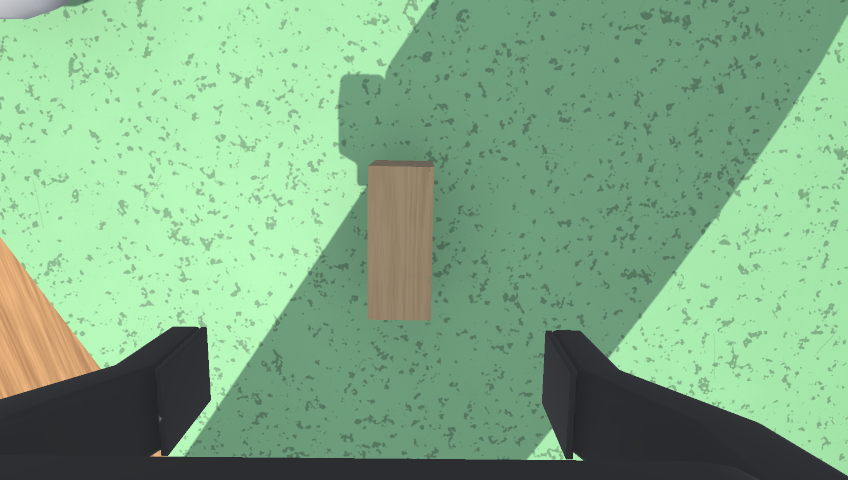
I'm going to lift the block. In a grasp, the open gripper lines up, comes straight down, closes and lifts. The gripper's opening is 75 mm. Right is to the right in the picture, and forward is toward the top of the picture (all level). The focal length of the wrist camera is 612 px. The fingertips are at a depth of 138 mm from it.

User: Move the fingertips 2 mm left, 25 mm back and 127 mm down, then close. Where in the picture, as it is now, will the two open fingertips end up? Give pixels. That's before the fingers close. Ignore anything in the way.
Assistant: [309, 307] and [481, 308]

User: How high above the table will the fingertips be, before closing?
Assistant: 6 mm

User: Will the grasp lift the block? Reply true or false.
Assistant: true

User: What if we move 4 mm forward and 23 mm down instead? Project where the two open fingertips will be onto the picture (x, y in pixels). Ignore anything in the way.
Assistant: [239, 315] and [526, 318]

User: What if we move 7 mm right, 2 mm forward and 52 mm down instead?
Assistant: [289, 292] and [533, 294]

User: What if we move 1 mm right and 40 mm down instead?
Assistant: [260, 310] and [520, 313]

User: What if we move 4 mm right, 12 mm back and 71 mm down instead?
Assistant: [294, 315] and [513, 317]
